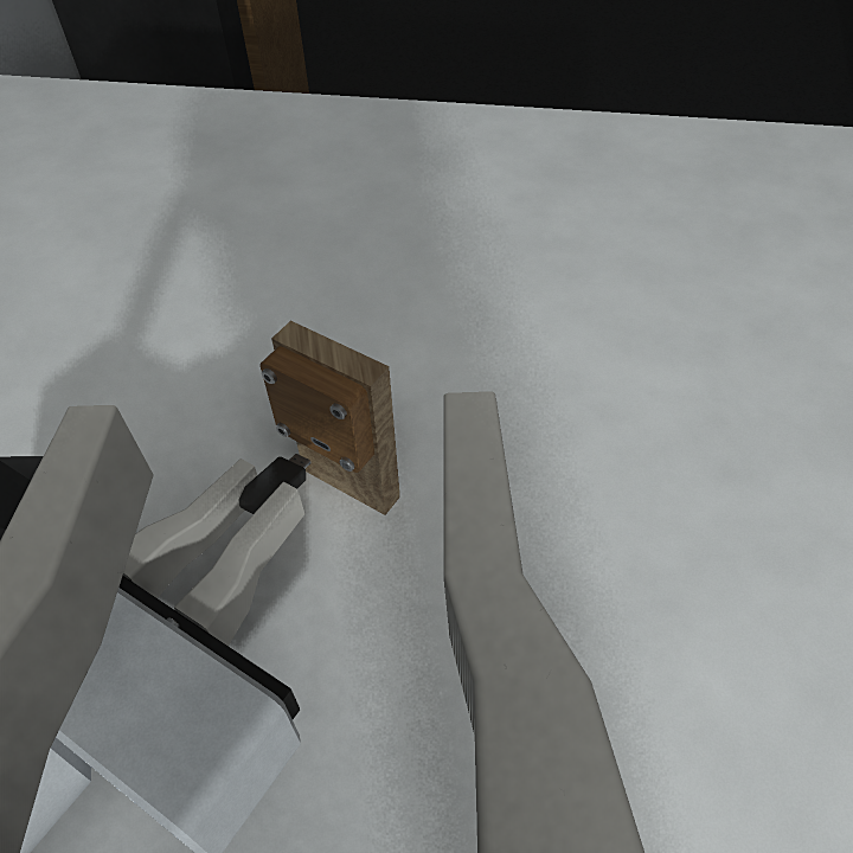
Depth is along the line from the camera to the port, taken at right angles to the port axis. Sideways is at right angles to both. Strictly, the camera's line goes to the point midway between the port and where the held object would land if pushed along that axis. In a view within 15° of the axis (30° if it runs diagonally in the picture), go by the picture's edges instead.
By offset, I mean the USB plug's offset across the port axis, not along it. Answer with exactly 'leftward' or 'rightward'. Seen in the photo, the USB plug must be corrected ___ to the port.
rightward
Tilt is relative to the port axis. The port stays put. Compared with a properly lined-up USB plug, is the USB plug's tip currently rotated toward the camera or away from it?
The tip is rotated 11° away from the camera.
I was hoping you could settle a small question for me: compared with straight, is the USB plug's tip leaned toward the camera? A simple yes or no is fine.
No
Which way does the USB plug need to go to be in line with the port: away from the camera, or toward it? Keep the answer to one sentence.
It needs to go away from the camera.
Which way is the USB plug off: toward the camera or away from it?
Toward the camera, 2.4 mm.
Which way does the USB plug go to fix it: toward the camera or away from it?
Away from the camera, 2.4 mm.
